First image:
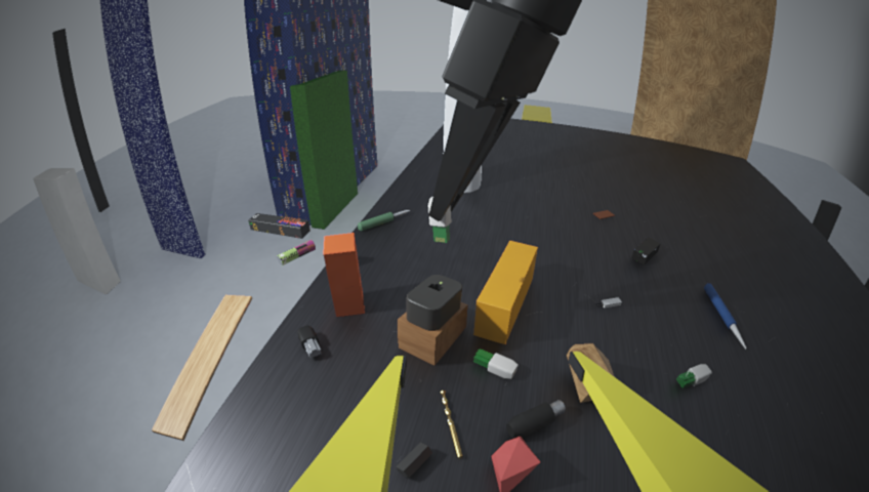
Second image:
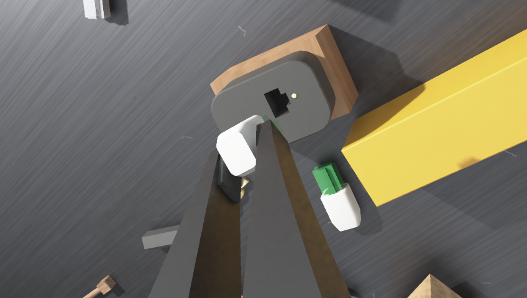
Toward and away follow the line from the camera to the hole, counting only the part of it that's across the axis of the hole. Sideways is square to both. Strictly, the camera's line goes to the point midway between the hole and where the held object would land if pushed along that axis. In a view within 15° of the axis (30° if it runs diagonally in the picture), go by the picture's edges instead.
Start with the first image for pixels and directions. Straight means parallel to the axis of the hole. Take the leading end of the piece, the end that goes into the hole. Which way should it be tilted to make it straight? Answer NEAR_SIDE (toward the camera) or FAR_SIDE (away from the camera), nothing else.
FAR_SIDE

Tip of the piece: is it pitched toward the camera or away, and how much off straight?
Toward, 4°

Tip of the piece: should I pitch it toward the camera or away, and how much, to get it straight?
Away, 4°

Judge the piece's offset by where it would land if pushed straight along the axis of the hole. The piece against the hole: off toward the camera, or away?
away

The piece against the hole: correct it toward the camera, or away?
toward the camera

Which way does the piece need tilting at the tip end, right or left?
Left

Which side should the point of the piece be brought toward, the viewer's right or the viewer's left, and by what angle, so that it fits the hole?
The viewer's left, 8°

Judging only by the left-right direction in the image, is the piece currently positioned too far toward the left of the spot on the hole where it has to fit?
No

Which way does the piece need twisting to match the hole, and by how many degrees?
Clockwise, 6°

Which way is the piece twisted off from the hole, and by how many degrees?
Counterclockwise, 6°
